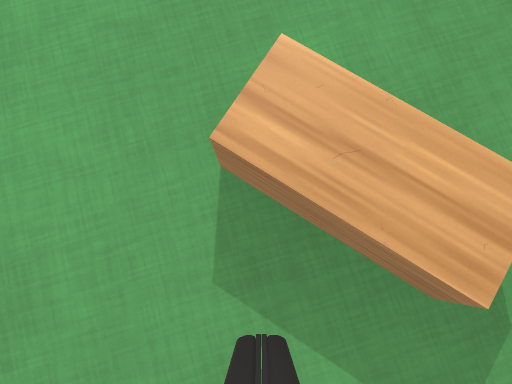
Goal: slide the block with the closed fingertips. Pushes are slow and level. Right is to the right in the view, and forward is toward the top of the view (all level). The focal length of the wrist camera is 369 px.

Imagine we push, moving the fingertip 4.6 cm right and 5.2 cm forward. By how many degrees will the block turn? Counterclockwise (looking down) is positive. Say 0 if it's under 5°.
40

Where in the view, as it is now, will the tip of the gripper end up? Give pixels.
[411, 161]
